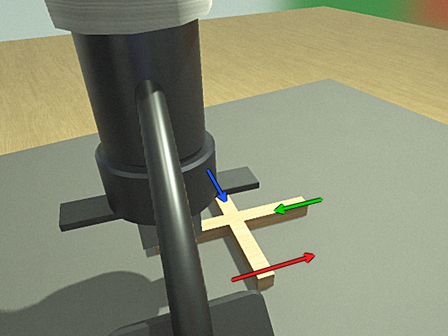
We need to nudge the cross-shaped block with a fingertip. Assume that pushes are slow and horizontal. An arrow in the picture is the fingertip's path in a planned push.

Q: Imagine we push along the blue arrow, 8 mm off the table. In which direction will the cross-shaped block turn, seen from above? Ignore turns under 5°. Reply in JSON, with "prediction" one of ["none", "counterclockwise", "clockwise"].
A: {"prediction": "none"}
